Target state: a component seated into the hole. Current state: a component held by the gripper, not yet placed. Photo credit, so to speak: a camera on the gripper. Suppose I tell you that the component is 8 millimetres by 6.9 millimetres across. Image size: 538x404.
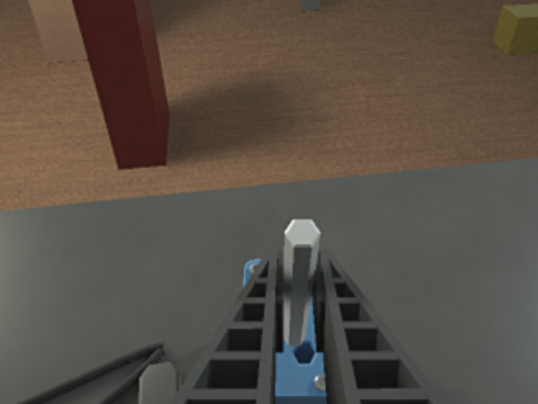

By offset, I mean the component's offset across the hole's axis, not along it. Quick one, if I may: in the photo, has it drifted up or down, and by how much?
Down, 1.5 mm
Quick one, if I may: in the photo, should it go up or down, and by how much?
Up, 1.5 mm
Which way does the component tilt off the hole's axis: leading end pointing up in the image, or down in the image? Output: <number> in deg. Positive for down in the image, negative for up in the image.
1
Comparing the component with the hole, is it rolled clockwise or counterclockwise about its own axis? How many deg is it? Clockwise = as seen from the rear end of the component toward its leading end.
0°
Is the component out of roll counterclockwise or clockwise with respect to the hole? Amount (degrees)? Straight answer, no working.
0°
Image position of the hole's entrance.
(304, 352)
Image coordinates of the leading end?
(294, 336)
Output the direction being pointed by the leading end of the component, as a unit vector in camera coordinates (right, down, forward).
[-0.02, 0.60, 0.80]
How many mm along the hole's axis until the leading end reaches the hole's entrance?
Hard to tell when looking along the axis: roughly 16 to 37 mm. A side view would help.
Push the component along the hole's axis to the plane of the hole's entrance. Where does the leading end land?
(293, 356)
